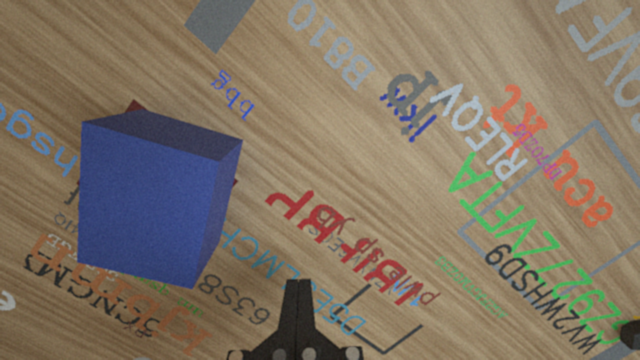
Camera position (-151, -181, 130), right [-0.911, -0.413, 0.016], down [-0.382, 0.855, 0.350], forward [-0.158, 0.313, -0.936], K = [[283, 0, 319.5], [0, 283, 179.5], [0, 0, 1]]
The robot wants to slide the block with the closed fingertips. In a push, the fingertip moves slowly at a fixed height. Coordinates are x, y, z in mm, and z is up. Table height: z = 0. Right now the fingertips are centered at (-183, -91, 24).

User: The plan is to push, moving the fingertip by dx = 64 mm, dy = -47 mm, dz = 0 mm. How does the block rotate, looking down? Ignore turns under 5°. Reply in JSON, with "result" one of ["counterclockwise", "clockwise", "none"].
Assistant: {"result": "counterclockwise"}

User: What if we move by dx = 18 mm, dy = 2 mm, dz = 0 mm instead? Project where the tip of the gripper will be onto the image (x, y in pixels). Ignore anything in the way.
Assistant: (262, 283)
